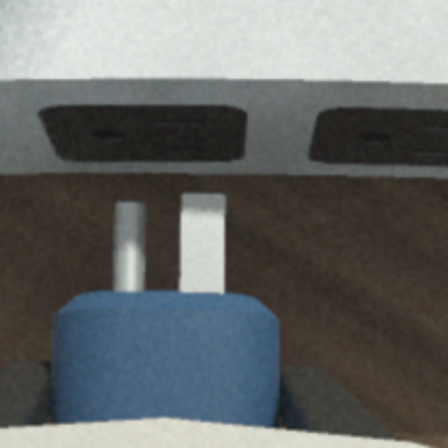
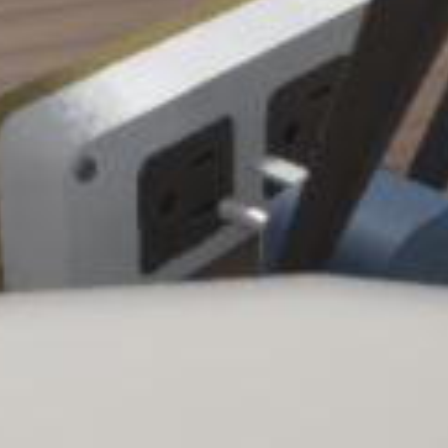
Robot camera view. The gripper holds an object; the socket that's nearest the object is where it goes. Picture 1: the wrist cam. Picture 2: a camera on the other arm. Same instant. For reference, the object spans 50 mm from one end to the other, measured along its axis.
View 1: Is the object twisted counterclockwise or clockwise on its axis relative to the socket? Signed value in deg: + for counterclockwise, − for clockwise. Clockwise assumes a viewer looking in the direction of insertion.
-3
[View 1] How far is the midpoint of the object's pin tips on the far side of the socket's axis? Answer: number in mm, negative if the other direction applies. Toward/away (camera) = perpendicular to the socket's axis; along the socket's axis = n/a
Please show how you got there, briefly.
View 1: tip at [168, 203], socket at [146, 135]
View 2: tip at [242, 197], socket at [188, 195]
Let g be the gap along the axis, d the offset away from view 1's camera, and s the offset to the right in view 1
s ≈ 3.7 mm
In view 1 it looks 10.4 mm out along the axis: 0.95 g + 0.32 d = 10.4
In view 2 it looks -4.1 mm across the axis (down is positive): 0.82 d - 0.57 s = -4.1
Solving: g = 11.8 mm, d = -2.4 mm
=> -2.4
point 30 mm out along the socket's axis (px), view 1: [141, 322]
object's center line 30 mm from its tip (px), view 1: [165, 397]
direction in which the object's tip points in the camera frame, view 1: [0.02, -0.99, 0.14]
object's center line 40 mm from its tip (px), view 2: [398, 265]
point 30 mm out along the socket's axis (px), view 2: [299, 244]
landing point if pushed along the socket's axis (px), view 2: [199, 179]
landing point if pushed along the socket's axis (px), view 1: [170, 131]
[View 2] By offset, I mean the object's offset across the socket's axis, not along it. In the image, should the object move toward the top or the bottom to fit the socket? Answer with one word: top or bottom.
bottom
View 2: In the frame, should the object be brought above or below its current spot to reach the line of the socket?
Below
